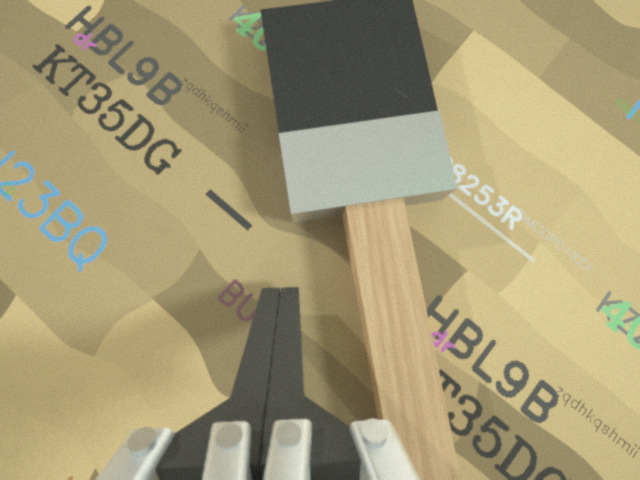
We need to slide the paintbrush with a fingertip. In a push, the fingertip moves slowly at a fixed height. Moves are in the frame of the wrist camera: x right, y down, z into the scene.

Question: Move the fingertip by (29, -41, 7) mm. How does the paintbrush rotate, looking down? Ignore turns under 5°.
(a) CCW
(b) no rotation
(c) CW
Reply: b
